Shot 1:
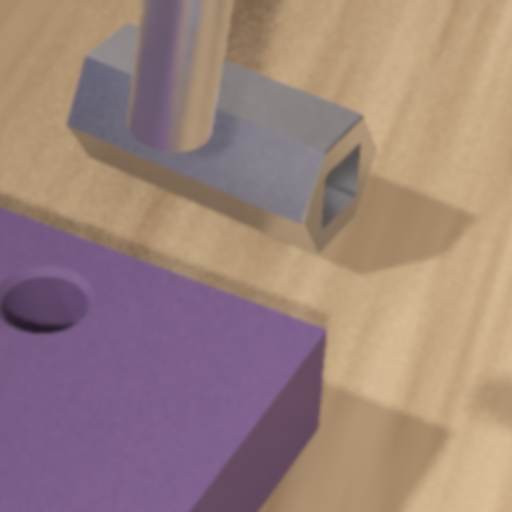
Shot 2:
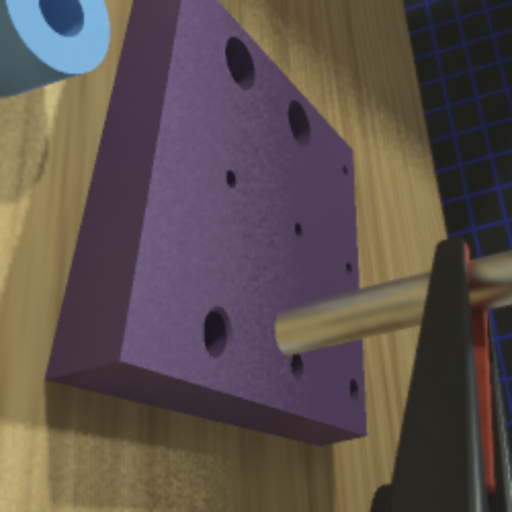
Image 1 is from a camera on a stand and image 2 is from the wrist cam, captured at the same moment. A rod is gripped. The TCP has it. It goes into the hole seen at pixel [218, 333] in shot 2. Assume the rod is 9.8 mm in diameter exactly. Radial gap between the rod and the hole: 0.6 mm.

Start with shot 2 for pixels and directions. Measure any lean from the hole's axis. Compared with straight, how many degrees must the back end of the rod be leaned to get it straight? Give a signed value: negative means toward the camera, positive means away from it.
+6.9°
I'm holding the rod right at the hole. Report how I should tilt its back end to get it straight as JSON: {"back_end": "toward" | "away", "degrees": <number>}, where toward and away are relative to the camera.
{"back_end": "away", "degrees": 6.9}
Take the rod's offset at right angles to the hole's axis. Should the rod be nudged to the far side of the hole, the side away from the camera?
Yes
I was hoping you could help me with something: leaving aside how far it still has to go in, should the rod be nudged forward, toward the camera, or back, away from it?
back
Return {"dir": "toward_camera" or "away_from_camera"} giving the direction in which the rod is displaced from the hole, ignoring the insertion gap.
{"dir": "toward_camera"}
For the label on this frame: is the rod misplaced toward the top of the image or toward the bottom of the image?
Bottom
